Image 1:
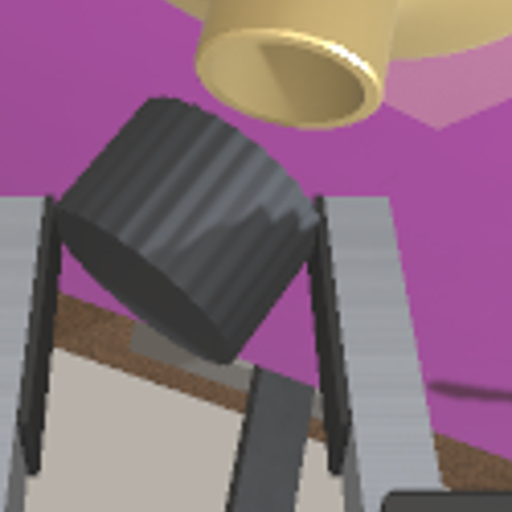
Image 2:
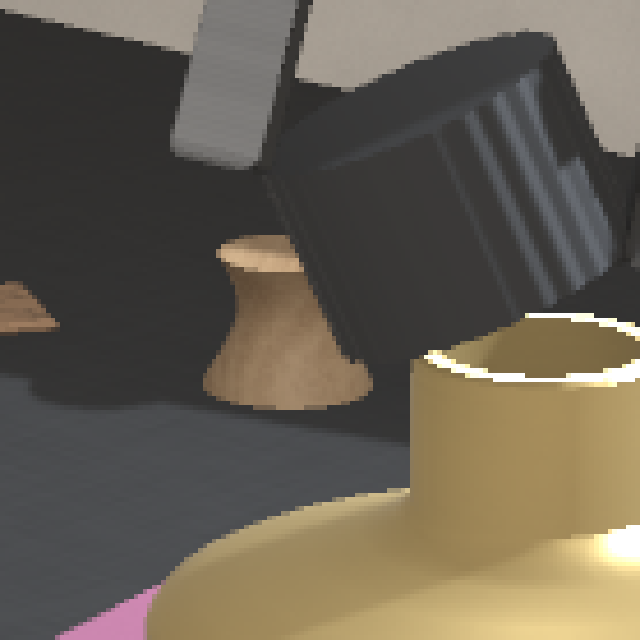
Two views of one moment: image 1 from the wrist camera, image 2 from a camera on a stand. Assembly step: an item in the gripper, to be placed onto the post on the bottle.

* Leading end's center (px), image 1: (229, 174)
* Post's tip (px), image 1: (286, 84)
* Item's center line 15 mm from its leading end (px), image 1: (145, 279)
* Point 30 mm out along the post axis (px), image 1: (226, 364)
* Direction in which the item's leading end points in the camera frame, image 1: [0.61, -0.69, 0.39]
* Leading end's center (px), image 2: (487, 290)
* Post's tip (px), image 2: (539, 346)
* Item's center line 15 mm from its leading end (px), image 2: (411, 117)
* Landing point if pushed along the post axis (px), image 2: (485, 380)
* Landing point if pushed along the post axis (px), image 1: (242, 116)
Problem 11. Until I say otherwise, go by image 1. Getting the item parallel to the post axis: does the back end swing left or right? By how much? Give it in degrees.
Right, 23.9°
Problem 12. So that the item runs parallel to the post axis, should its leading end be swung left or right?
Left
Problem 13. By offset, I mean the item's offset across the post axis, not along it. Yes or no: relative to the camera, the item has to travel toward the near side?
Yes
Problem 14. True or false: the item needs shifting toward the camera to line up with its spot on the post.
True
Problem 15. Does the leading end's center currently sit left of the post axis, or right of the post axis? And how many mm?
Left, 3.9 mm
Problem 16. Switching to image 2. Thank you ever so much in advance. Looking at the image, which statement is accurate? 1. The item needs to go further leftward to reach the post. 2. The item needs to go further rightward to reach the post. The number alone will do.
2
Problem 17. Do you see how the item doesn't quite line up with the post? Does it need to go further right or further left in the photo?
It needs to go further right.
